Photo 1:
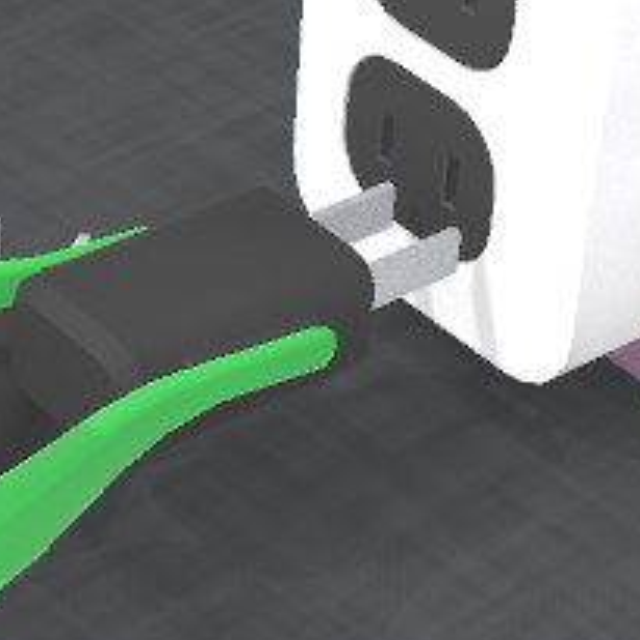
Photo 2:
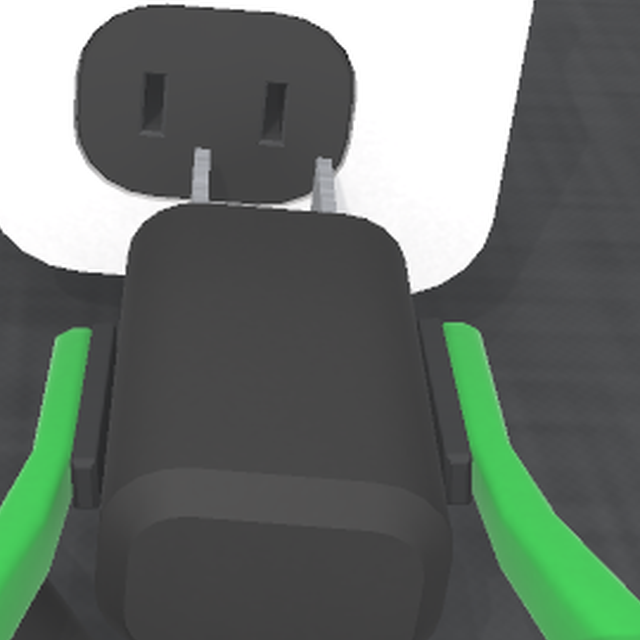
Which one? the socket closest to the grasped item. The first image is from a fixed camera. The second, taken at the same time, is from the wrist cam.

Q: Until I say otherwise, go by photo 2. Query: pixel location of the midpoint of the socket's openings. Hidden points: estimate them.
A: (213, 109)

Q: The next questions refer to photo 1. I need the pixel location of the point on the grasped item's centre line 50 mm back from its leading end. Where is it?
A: (113, 357)

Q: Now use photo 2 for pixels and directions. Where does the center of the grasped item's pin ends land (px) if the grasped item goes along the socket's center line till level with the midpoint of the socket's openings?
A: (260, 163)

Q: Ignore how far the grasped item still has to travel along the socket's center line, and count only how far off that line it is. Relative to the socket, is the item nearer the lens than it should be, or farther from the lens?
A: Farther

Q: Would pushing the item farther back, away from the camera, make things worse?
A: Yes

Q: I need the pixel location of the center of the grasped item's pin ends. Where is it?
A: (260, 177)

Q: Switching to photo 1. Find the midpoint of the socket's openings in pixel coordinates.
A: (416, 160)

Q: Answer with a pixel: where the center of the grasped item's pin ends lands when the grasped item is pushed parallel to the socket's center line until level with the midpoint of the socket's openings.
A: (440, 219)

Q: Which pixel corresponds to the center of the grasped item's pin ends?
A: (424, 226)

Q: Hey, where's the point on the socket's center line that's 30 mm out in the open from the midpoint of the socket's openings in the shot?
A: (234, 233)

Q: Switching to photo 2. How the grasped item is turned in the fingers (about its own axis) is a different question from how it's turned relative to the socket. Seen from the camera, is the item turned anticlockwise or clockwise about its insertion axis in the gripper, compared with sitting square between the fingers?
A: Clockwise

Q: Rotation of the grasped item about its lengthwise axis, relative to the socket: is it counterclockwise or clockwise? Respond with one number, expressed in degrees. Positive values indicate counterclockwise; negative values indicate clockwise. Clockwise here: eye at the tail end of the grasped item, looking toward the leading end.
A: 0

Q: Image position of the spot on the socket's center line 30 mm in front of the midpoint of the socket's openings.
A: (208, 276)

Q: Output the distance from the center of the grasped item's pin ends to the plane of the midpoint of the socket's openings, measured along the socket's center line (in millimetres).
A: 2.8 mm
